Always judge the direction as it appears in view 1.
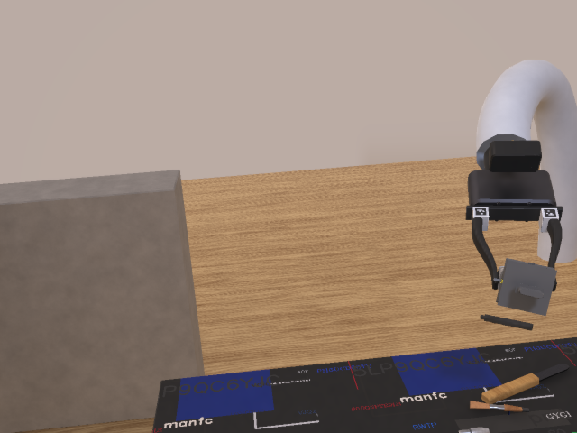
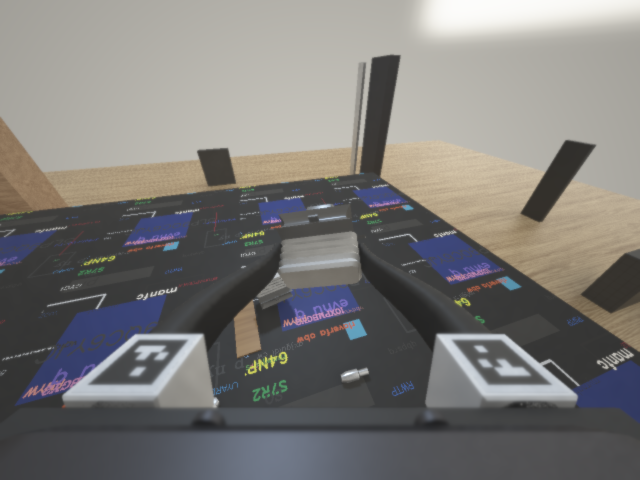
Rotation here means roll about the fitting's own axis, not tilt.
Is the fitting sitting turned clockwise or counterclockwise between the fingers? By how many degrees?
11° clockwise
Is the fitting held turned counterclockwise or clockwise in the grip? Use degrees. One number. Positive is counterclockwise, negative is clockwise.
-11
